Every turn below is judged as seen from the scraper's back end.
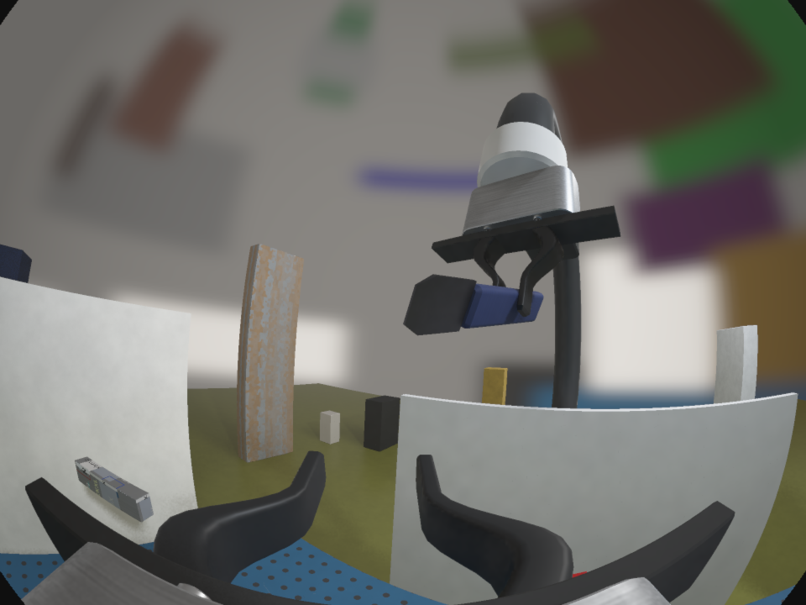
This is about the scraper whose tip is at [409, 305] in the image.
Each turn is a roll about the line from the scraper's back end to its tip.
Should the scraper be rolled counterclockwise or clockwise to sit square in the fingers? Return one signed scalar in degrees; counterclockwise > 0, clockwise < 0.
-25.4
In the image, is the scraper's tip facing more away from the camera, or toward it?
Toward
